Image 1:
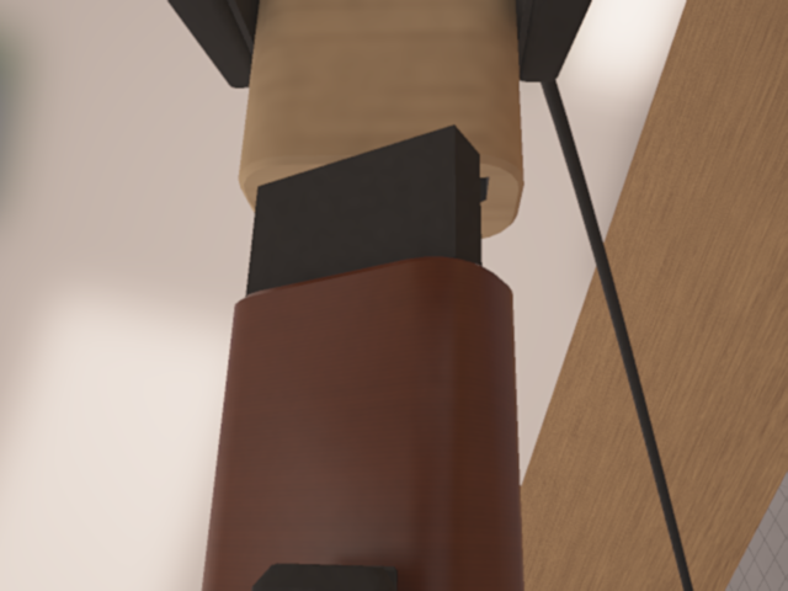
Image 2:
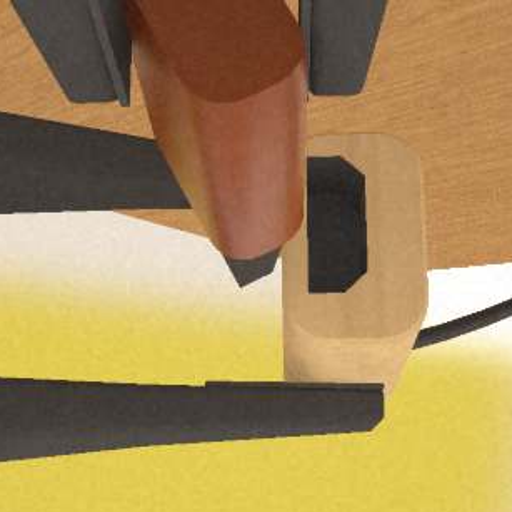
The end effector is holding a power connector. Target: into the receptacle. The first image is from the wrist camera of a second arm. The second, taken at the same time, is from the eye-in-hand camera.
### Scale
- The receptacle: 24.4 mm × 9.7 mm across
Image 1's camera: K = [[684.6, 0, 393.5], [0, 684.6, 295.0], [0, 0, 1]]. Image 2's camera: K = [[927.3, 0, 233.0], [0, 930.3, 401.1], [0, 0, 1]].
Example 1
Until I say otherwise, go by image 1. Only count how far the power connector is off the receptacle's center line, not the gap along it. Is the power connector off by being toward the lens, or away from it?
Toward the lens, 16.6 mm.
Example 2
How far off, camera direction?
16.6 mm too close to the camera.
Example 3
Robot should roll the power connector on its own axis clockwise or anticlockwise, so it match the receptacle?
clockwise
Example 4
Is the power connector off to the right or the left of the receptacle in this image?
The left
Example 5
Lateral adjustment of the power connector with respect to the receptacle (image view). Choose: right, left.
Right
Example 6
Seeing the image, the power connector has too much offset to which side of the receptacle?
The left
